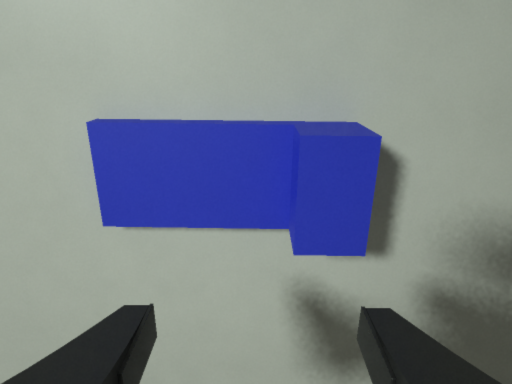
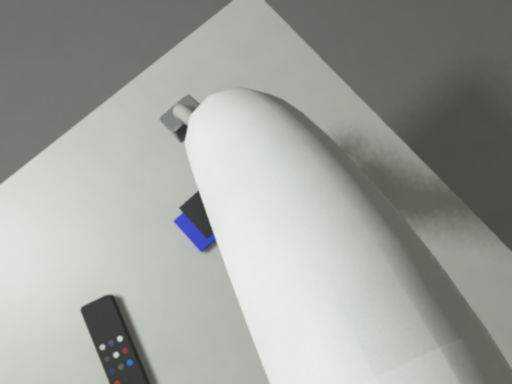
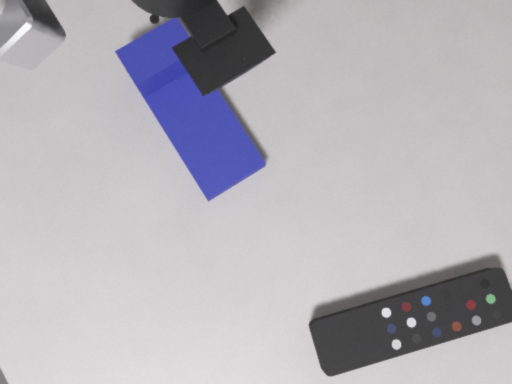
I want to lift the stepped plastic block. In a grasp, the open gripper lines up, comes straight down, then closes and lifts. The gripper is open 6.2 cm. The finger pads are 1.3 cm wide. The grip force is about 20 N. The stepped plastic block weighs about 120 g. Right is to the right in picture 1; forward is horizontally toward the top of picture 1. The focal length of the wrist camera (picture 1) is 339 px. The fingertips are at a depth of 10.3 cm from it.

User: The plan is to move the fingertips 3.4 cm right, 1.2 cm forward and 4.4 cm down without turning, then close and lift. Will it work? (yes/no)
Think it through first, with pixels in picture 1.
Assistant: Open fingertips: (265, 223) and (415, 224)
Their height above the table: 4.8 cm
Way in: clear.
Between the pads: nothing. They close 1.0 cm short of it.
Answer: no

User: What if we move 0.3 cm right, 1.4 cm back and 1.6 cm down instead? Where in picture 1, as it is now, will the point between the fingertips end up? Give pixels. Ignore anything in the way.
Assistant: (265, 321)

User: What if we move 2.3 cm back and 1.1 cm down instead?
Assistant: (257, 350)

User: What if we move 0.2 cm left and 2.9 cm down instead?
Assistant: (251, 268)

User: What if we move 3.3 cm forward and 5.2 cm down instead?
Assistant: (257, 170)

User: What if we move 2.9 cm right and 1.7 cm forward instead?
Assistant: (358, 274)

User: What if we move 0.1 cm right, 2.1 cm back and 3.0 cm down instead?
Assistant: (259, 310)

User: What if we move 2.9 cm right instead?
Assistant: (352, 321)
